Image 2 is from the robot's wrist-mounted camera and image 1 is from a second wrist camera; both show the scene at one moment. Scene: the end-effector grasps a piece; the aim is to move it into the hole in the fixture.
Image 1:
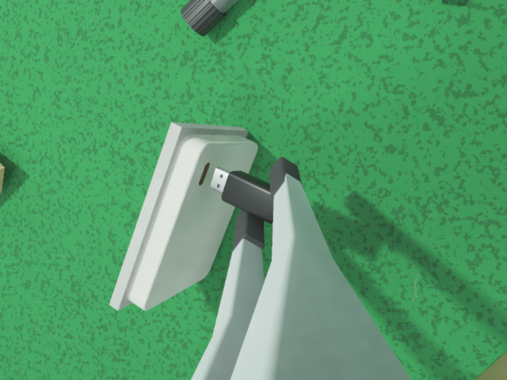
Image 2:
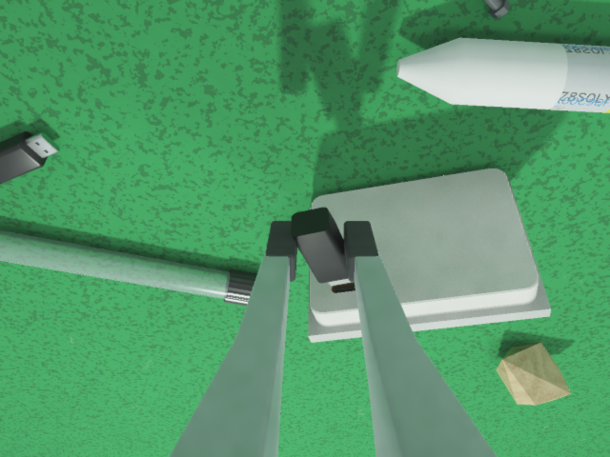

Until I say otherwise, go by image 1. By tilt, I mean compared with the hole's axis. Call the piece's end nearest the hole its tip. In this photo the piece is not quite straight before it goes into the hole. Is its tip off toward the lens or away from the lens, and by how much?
Away from the lens, 5.0°
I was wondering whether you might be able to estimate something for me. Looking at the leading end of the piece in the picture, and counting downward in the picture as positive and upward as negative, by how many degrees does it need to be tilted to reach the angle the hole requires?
-2.1°
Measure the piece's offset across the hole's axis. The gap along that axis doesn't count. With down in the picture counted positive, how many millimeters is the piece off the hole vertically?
-1 mm
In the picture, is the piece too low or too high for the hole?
It's too high in the picture.
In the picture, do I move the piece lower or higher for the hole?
Move it lower in the picture.
